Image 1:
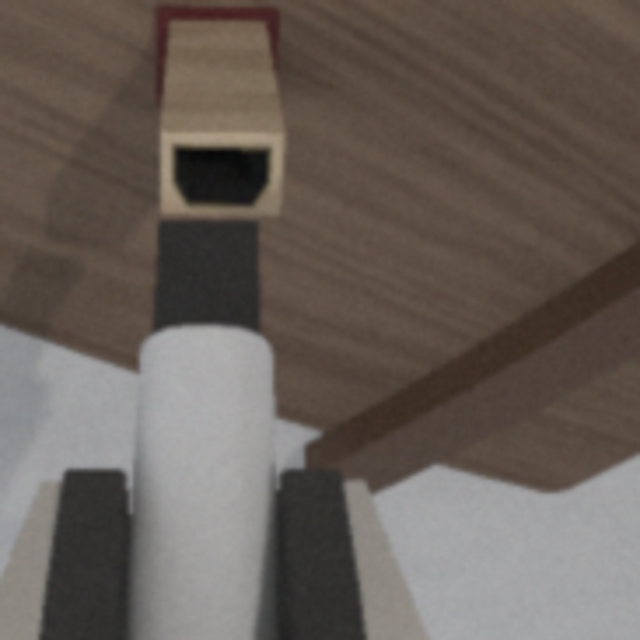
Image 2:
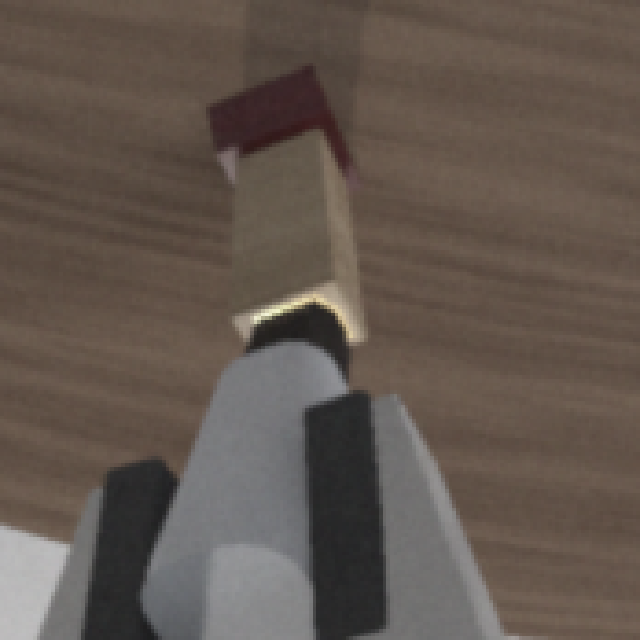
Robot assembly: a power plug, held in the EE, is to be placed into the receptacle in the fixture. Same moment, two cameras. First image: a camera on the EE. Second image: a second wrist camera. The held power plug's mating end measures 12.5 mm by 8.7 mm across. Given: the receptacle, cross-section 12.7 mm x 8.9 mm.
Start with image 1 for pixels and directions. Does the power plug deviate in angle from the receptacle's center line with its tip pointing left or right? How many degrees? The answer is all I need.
Right, 1 degree

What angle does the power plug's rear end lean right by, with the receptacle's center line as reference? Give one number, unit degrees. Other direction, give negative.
-1

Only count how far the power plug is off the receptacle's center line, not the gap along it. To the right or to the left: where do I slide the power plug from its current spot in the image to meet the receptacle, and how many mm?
To the right, 2 mm

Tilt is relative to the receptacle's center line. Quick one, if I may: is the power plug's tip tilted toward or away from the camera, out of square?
Toward

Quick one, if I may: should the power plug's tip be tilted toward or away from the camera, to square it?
Away

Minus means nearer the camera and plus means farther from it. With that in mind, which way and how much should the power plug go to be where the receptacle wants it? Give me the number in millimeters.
-5 mm

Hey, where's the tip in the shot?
x=208, y=240

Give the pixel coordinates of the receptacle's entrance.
x=221, y=176

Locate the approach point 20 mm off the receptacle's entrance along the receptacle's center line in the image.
x=224, y=258

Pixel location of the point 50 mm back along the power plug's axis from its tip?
x=202, y=618

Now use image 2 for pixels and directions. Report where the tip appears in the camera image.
x=297, y=338

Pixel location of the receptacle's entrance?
x=298, y=329

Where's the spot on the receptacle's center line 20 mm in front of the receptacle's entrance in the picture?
x=302, y=425

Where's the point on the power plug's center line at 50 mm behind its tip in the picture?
x=247, y=550

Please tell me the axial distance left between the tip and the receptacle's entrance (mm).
8 mm

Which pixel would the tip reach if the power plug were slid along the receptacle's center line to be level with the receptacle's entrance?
x=295, y=301

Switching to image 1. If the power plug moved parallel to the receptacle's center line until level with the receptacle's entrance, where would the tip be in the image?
x=208, y=208

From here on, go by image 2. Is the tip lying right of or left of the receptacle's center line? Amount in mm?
0 mm

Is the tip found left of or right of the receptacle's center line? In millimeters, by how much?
0 mm

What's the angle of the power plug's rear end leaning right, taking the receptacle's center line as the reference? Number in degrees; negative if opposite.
-6

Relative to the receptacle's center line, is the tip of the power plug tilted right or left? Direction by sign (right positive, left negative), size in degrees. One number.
6
